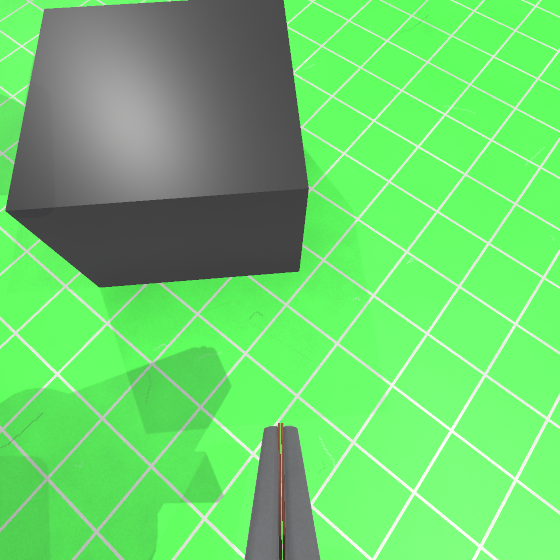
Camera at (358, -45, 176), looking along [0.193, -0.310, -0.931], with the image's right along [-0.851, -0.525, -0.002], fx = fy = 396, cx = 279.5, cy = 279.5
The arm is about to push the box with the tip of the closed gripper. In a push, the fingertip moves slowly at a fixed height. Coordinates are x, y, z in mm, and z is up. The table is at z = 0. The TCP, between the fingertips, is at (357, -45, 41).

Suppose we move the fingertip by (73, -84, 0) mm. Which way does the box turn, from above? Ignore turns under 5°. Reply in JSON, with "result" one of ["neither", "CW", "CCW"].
{"result": "CCW"}

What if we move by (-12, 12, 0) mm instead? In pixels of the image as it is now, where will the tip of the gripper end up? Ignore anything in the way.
(294, 498)
